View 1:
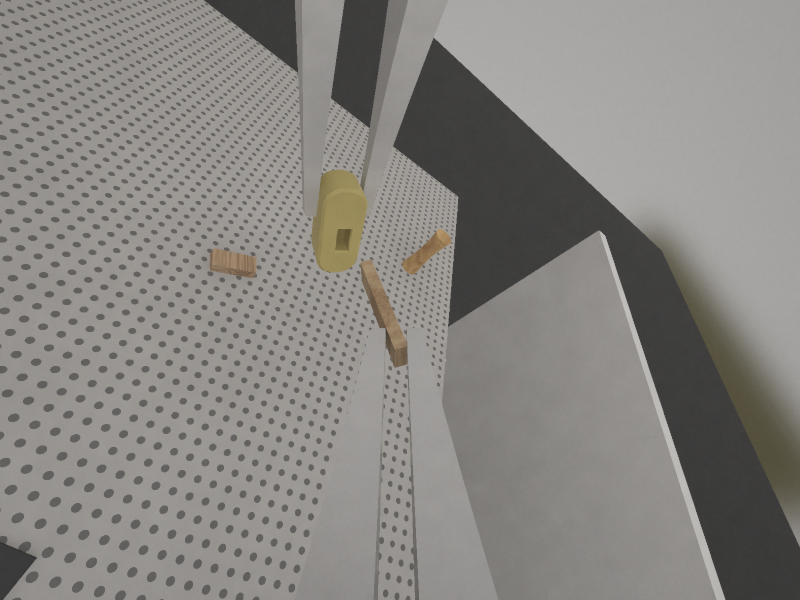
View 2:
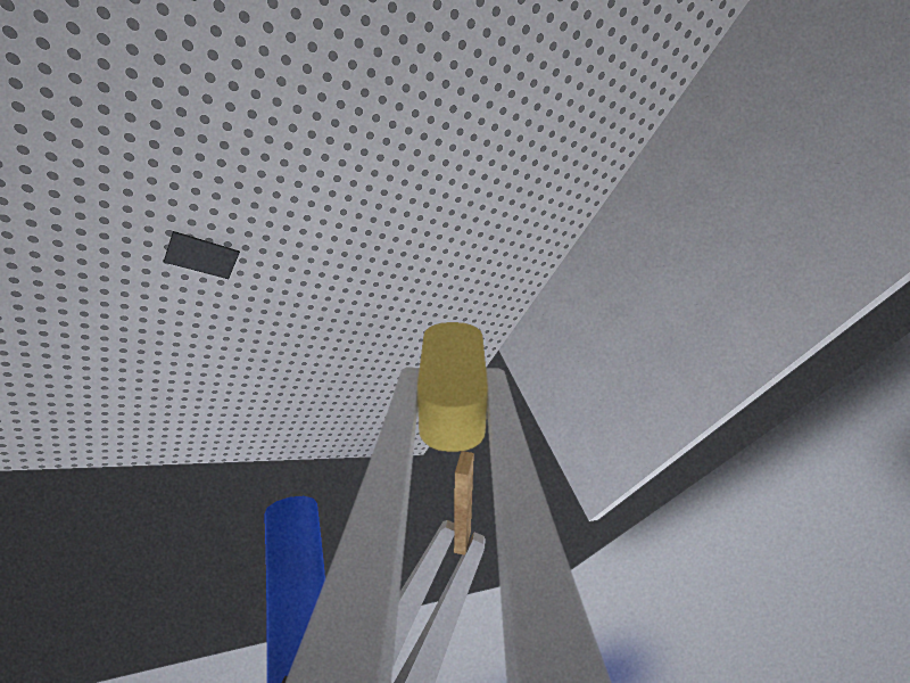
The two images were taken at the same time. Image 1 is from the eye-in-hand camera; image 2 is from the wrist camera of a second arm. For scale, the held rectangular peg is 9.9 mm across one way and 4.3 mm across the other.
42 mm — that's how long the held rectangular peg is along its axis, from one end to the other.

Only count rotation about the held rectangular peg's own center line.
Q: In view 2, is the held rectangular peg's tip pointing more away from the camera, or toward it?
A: Toward
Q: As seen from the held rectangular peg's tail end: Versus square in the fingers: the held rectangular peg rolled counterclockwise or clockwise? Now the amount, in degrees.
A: Clockwise, 1 degree
